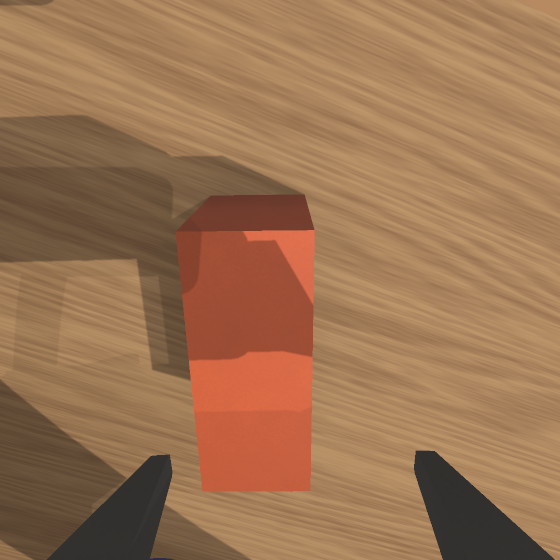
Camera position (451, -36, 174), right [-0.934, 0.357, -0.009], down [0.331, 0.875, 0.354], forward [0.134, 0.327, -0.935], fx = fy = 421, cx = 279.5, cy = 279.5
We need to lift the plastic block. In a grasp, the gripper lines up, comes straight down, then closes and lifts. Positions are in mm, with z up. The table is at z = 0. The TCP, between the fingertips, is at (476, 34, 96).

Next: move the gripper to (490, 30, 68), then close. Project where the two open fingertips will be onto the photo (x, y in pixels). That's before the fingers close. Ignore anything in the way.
(145, 392) and (336, 388)

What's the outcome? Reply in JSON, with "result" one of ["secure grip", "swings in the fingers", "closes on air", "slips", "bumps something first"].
{"result": "closes on air"}

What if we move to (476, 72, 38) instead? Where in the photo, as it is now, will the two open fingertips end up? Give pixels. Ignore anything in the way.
(250, 420) and (395, 418)

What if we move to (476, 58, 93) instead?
(214, 521) and (434, 518)
